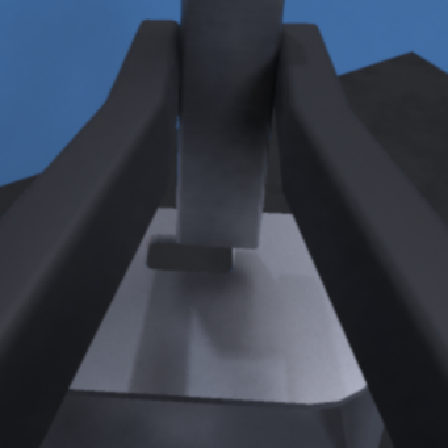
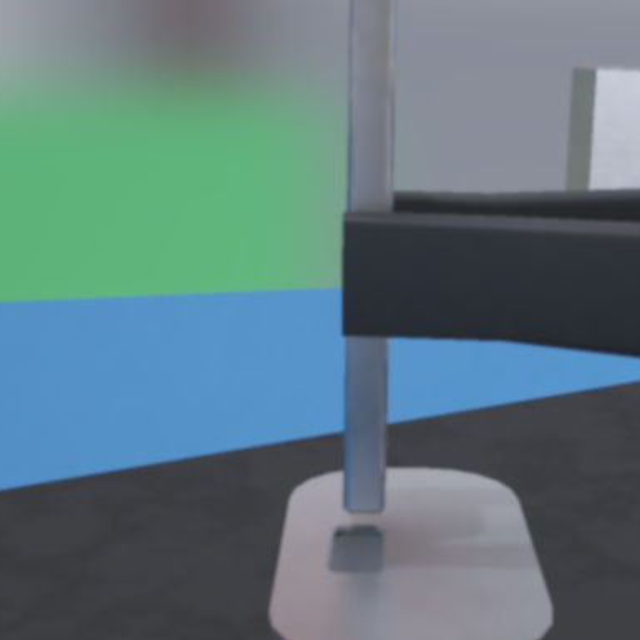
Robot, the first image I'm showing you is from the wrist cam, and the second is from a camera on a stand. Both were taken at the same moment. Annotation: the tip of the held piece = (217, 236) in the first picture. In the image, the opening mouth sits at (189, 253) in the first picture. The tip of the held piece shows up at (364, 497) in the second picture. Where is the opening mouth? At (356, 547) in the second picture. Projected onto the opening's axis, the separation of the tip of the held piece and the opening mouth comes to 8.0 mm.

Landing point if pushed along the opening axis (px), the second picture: (363, 533)
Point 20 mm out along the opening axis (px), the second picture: (358, 452)
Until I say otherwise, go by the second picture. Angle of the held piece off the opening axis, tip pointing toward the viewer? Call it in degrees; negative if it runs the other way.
1
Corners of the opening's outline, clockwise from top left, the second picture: (333, 526), (381, 526), (382, 571), (329, 571)
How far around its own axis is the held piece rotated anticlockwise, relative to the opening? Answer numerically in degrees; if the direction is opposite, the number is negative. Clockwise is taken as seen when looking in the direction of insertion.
0
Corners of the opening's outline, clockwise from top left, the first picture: (149, 235), (232, 239), (232, 271), (144, 267)
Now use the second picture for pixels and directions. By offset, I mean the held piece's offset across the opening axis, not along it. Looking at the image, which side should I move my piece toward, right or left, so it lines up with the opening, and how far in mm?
Left, 1.3 mm
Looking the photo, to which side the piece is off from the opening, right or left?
Right
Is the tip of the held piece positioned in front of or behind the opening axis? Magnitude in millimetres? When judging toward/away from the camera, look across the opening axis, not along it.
7.1 mm behind
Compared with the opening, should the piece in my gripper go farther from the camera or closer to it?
It should go closer to the camera.
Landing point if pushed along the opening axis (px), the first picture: (216, 258)
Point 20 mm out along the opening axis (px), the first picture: (190, 195)
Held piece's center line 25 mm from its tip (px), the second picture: (366, 377)
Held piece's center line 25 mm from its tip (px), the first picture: (222, 159)
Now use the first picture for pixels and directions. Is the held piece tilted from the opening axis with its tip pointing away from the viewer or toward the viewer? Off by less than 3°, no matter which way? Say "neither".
neither
